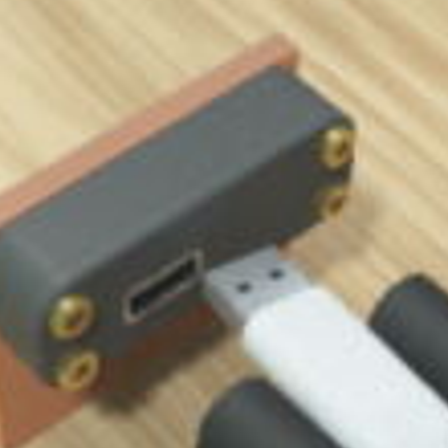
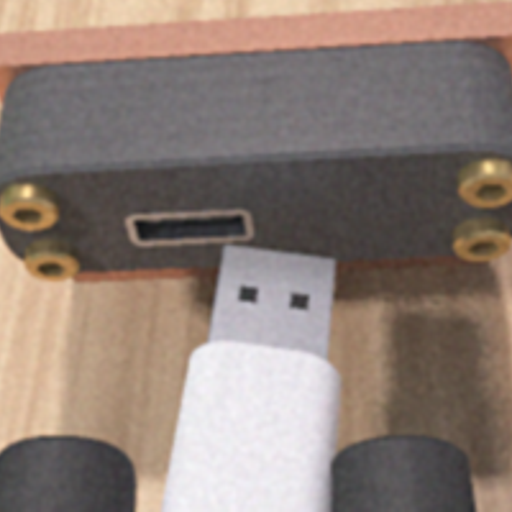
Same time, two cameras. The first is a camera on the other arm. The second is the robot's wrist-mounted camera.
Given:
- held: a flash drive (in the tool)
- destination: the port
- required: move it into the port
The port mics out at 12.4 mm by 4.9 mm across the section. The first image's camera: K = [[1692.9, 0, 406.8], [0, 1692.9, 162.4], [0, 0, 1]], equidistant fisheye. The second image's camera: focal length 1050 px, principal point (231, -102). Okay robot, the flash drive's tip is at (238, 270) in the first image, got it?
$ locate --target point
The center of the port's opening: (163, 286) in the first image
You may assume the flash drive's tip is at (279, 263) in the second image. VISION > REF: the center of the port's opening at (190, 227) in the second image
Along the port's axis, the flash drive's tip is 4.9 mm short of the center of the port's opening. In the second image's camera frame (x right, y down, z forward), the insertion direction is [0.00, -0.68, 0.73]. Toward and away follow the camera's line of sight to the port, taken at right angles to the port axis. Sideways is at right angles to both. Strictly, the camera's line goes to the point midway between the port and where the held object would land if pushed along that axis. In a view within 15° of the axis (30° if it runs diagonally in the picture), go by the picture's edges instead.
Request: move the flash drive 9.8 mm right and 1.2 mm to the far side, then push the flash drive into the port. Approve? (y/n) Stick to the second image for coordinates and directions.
No. That move goes the wrong way. Swing the flash drive's back end 9° right and 7° to the far side, pivoting on its tip. Turn it 5° counterclockwise, as seen from its back end. Move the flash drive 9.8 mm left and 1.2 mm to the far side. Then guide it straight in.
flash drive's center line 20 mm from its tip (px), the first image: (318, 352)
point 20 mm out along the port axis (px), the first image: (256, 372)
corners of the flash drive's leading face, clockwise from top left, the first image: (202, 273), (273, 244), (272, 267), (202, 297)
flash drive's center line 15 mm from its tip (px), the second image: (261, 396)
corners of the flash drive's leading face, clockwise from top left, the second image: (224, 243), (336, 258), (333, 283), (224, 268)
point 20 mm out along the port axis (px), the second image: (184, 412)
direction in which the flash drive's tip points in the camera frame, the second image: [0.15, -0.59, 0.80]
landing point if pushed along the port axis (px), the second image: (277, 222)
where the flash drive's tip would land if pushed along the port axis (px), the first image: (215, 250)
